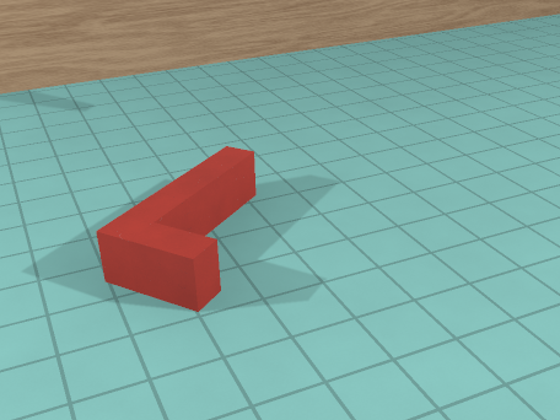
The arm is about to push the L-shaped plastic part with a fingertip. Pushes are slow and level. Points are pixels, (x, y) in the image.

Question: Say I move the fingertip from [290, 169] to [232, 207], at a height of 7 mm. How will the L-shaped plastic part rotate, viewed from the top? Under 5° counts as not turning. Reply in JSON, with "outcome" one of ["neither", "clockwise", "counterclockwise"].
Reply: {"outcome": "neither"}
